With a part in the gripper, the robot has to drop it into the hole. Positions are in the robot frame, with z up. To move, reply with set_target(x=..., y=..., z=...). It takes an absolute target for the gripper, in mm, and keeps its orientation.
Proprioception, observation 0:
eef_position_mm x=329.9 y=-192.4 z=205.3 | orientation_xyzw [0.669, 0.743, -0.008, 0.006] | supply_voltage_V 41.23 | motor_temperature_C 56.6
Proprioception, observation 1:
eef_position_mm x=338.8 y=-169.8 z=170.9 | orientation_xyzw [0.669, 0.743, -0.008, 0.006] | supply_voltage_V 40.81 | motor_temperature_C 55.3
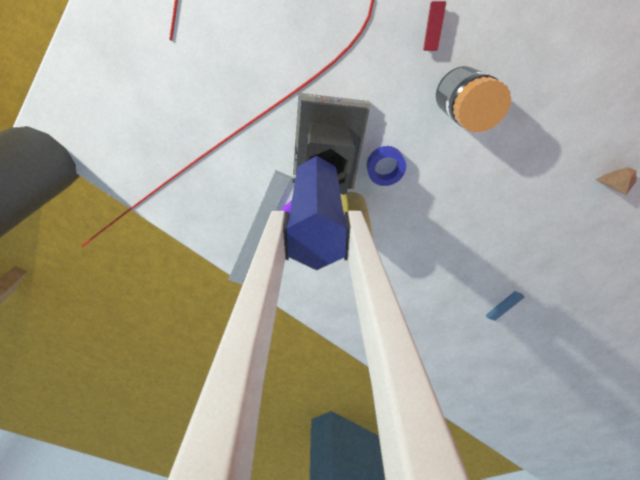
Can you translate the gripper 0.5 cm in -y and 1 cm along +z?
set_target(x=338.8, y=-174.8, z=180.9)
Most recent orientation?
[0.669, 0.743, -0.008, 0.006]
